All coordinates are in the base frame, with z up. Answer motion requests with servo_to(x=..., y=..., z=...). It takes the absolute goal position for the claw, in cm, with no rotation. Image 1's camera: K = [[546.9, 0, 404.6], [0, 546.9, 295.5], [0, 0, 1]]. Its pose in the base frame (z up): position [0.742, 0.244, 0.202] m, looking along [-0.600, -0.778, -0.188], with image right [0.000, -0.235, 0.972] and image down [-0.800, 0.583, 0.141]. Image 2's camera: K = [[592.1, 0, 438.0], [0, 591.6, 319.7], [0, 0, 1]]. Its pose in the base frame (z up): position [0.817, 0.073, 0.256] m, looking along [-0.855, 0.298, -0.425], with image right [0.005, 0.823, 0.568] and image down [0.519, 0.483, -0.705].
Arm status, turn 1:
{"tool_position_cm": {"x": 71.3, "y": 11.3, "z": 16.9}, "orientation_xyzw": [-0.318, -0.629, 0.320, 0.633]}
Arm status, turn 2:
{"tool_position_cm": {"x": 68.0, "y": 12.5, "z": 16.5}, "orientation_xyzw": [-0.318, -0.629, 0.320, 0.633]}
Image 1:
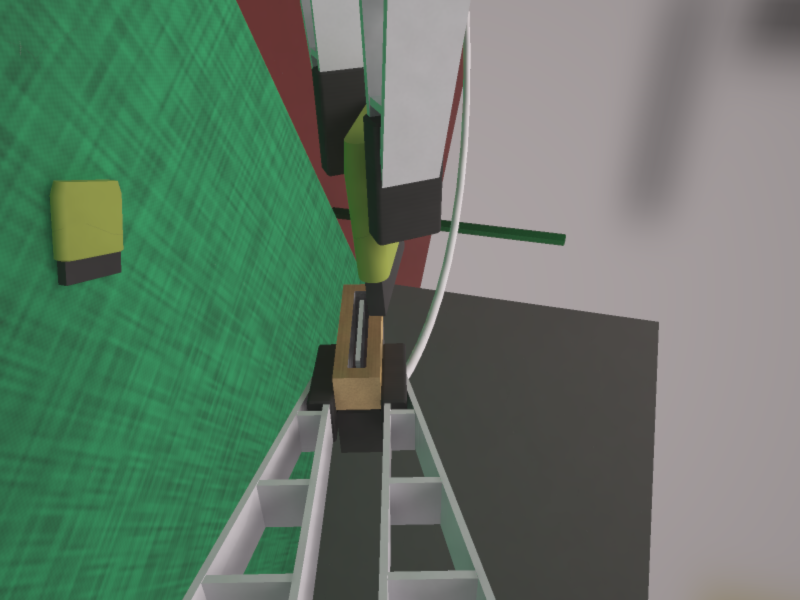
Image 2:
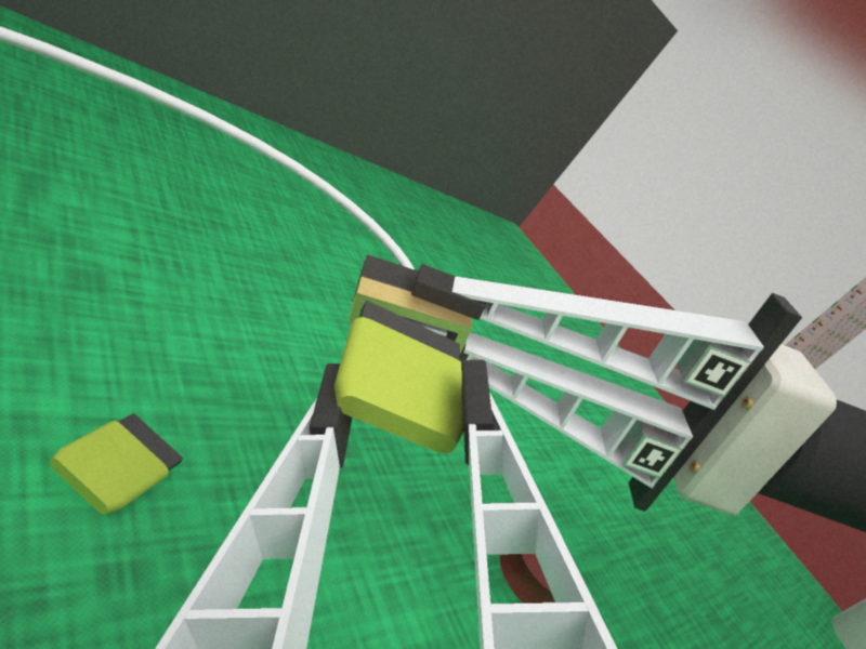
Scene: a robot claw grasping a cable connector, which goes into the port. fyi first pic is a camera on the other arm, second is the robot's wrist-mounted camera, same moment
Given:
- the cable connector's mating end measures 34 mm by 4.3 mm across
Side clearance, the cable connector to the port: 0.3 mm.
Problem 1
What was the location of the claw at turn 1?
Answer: {"x": 71.3, "y": 11.3, "z": 16.9}
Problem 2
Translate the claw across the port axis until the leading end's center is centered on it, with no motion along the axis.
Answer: servo_to(x=68.0, y=12.9, z=15.7)
